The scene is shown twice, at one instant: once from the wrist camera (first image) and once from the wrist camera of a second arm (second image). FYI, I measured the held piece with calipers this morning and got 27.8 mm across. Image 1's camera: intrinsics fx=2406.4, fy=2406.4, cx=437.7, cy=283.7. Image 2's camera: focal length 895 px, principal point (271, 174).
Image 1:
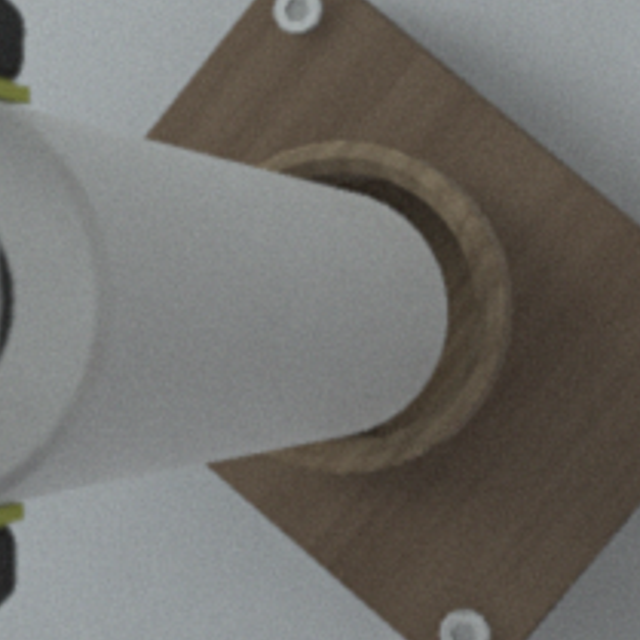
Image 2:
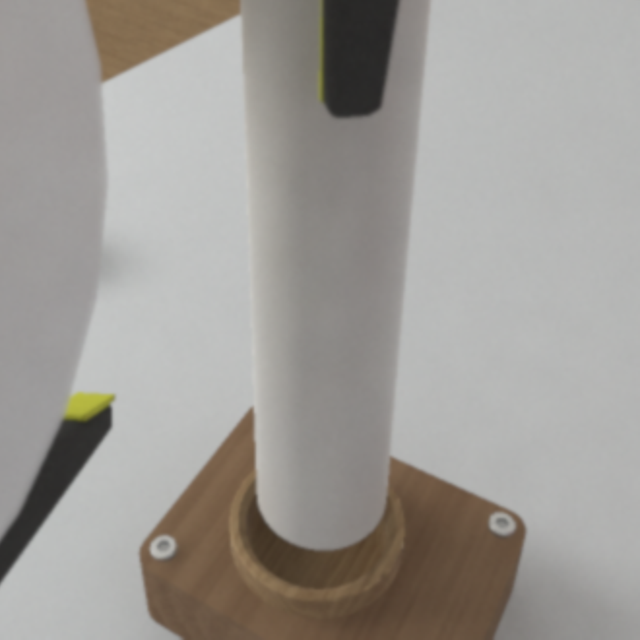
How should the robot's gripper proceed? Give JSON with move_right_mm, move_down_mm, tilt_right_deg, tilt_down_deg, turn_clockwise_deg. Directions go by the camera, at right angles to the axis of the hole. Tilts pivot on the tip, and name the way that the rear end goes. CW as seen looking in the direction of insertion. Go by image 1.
{"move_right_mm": -0.7, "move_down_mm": -0.7, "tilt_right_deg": 0, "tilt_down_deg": 0, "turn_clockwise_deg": 0}
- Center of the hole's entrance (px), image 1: (339, 307)
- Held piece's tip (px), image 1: (326, 313)
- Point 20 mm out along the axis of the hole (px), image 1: (298, 307)
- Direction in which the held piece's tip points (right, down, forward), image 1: [0.18, 0.02, 0.98]
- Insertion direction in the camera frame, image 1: [0.18, 0.01, 0.98]
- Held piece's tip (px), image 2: (321, 492)
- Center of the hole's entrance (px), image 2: (316, 517)
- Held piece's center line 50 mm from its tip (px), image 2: (326, 320)
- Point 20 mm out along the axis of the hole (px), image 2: (318, 459)
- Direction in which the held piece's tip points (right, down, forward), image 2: [0.01, 0.83, 0.55]
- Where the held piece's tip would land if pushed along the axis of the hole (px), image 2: (320, 520)
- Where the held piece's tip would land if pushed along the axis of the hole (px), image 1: (345, 313)
